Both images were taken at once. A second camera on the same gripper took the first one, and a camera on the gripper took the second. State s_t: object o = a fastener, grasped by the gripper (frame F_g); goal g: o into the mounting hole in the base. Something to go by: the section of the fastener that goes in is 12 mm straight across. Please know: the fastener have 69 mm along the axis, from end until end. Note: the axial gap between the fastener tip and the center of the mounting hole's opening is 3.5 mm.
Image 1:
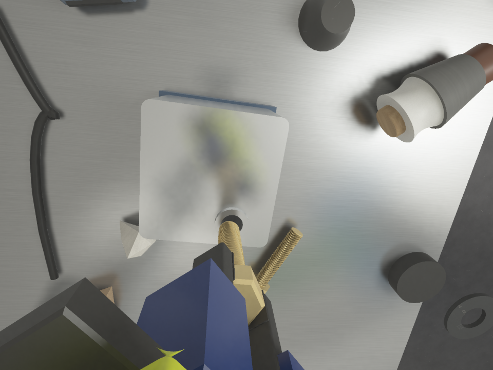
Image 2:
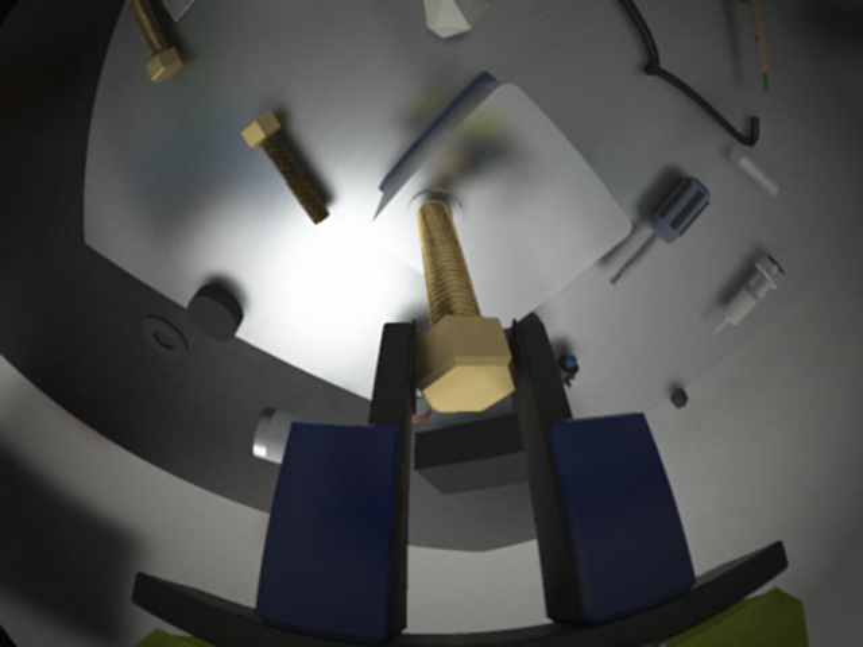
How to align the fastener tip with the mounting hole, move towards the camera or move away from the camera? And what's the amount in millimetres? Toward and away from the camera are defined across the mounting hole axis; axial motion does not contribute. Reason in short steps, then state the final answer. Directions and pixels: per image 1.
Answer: Image 1: tip at [228, 230], mounting hole at [231, 225]
Image 2: tip at [433, 215], mounting hole at [434, 216]
Let g be the gap along the axis, d the offset away from image 1's camera, and s the offset to the right in image 1
s ≈ -1.9 mm
In image 1 it looks 2.9 mm out along the axis: 0.47 g + 0.89 d + 0.01 s = 2.9
In image 2 it looks -0.7 mm out along the axis: 0.41 g - 0.45 d + 0.79 s = -0.7
Solving: g = 3.5 mm, d = 1.4 mm
So: towards, 1.4 mm
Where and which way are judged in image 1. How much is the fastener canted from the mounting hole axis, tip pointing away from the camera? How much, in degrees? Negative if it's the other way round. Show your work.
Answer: If it were straight, the fastener would be seen about 29° from end-on
It's seen about 21° from end-on
Its rear end leans 29 - 21 = 8° towards the camera, so its tip points away from the camera
So: 8
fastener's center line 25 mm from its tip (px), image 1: [230, 249]
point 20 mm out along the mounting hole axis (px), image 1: [233, 243]
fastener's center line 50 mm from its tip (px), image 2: [455, 319]
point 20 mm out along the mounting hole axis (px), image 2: [434, 243]
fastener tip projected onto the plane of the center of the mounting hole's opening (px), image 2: [433, 210]
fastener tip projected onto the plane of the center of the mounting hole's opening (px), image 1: [228, 227]
